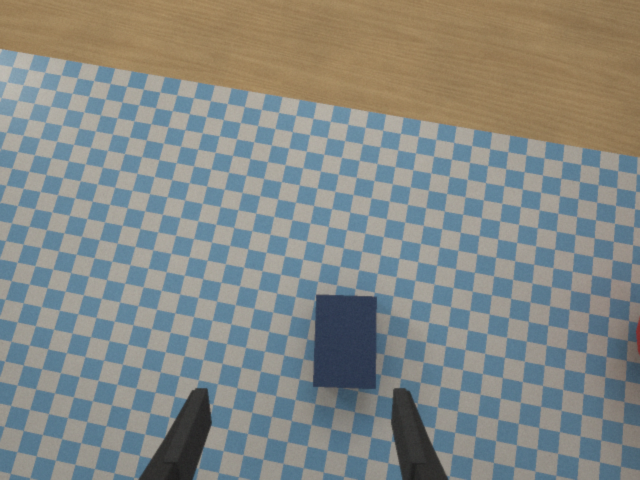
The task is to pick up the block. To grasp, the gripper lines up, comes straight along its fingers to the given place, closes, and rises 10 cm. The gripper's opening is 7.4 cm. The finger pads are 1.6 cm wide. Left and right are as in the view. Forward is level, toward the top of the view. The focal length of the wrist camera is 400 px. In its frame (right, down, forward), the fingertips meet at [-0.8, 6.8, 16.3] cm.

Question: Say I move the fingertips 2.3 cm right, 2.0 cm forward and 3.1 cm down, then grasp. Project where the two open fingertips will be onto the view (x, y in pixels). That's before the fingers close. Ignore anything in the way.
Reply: [277, 347] and [427, 347]

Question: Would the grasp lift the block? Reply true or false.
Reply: true

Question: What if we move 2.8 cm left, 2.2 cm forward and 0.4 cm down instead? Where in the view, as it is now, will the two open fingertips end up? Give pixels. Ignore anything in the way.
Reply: [150, 350] and [322, 350]

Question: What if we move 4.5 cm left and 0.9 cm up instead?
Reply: [87, 410] and [278, 411]

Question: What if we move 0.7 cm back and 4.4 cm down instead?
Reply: [233, 401] and [378, 401]

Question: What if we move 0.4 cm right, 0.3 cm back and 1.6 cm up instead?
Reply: [208, 423] and [409, 423]
